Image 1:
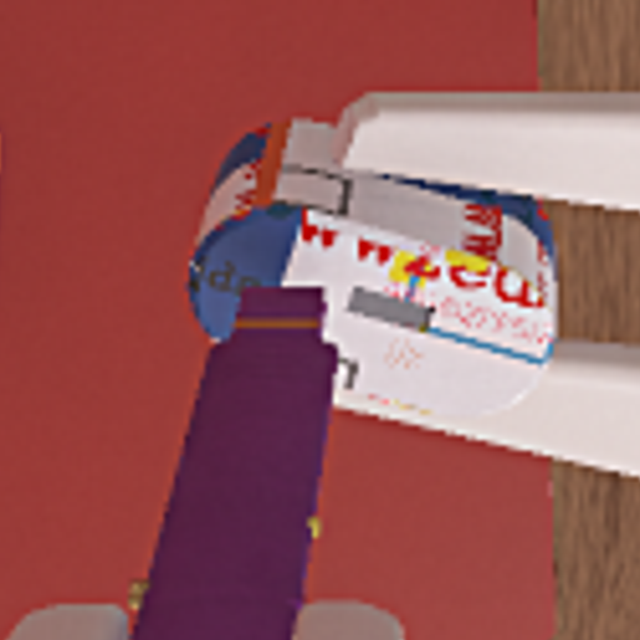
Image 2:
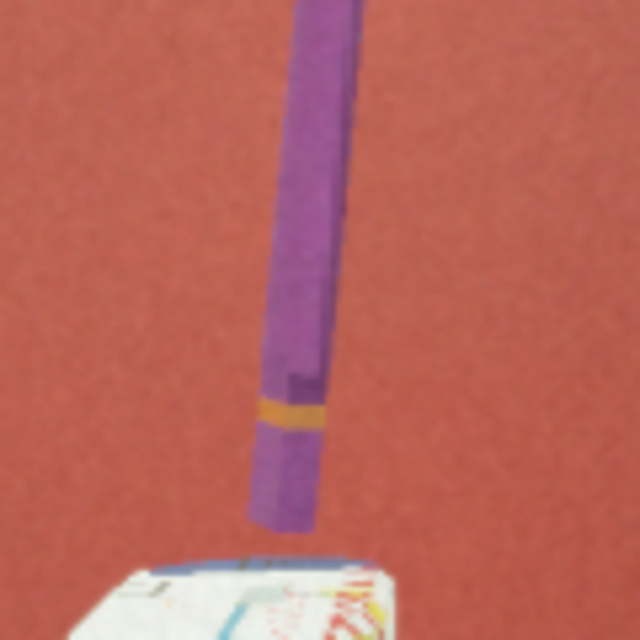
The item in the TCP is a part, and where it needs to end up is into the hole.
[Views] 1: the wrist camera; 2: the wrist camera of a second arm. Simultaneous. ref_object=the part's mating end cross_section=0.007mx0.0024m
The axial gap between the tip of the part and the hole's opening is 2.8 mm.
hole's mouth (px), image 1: (390, 309)
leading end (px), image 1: (285, 298)
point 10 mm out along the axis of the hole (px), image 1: (381, 378)
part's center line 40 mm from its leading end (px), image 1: (226, 578)
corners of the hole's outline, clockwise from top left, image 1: (354, 285), (435, 308), (426, 334), (345, 311)
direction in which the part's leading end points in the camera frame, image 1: [0.00, -0.31, 0.95]
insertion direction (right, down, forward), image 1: [0.02, -0.40, 0.92]
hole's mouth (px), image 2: (265, 594)
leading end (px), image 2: (280, 525)
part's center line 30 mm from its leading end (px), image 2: (325, 37)
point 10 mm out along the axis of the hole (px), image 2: (264, 415)
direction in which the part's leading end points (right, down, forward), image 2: [-0.08, 0.99, -0.13]
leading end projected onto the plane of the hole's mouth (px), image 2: (280, 572)
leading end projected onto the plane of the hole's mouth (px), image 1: (289, 280)
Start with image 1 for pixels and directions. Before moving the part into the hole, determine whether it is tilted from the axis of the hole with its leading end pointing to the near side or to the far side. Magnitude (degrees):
far side, 5.9°
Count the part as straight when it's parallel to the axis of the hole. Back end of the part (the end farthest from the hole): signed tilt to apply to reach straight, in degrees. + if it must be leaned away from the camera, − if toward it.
5.9°
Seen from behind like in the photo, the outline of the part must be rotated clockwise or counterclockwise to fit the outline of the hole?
clockwise
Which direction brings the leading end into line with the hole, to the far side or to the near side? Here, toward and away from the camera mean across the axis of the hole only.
far side
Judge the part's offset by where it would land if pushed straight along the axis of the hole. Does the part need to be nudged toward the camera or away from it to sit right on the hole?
Away from it
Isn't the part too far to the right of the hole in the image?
No
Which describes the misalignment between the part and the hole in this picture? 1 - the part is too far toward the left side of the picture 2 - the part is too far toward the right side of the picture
1
